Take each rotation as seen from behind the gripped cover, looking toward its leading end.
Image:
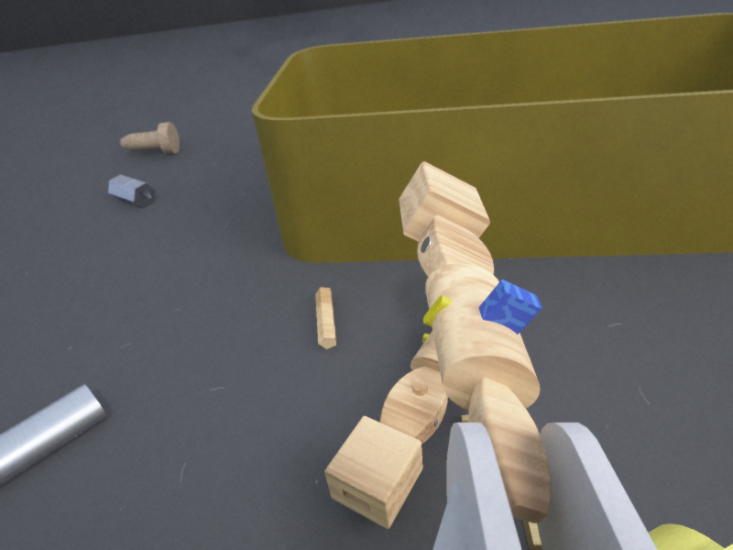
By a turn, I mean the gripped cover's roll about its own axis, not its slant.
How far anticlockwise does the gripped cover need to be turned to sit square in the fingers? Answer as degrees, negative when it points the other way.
28
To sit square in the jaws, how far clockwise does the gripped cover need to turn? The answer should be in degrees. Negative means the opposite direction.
-28
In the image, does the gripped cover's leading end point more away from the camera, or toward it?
Away
